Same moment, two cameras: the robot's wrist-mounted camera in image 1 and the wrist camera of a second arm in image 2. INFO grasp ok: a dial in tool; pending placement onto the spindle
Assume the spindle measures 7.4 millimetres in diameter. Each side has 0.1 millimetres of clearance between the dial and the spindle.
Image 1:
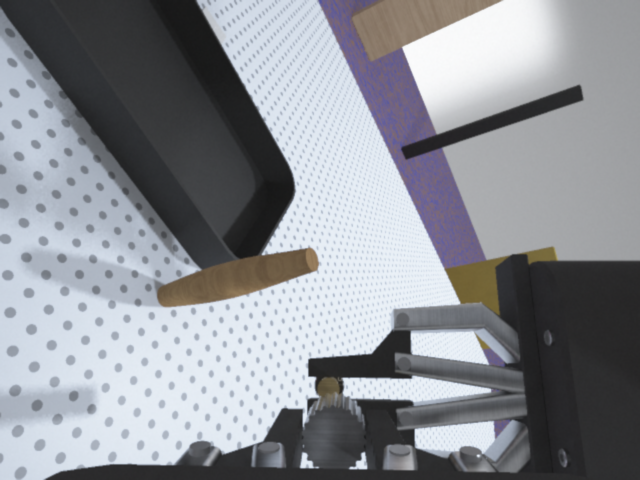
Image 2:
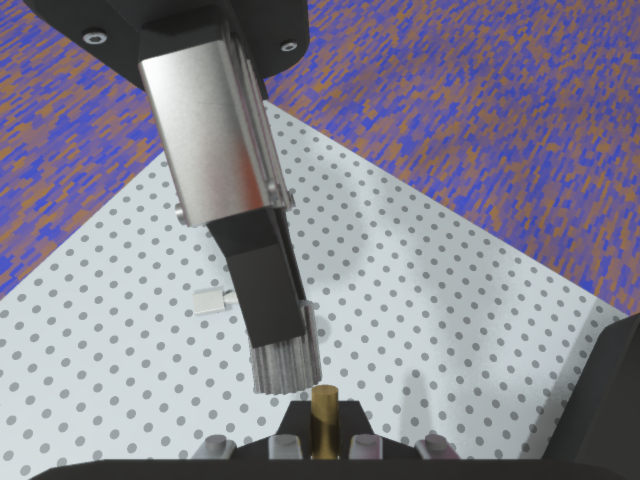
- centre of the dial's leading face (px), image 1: (335, 421)
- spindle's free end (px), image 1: (328, 389)
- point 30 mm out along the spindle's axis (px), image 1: (327, 394)
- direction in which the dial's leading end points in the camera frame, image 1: [0.06, 0.16, 0.98]
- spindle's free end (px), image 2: (324, 389)
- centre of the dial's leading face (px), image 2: (288, 382)
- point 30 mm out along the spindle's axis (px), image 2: (324, 280)
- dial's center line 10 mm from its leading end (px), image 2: (284, 345)
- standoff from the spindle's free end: 3 mm
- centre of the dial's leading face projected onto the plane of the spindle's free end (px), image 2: (288, 393)
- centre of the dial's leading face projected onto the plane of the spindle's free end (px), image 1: (335, 420)

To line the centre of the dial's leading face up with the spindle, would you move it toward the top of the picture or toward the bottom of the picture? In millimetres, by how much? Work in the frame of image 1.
10 mm up

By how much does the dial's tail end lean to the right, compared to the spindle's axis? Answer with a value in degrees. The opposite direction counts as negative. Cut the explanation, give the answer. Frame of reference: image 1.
-2

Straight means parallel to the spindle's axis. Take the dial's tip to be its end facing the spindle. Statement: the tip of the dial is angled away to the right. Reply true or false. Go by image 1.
true

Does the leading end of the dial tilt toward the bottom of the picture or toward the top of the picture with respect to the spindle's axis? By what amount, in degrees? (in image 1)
7 degrees up
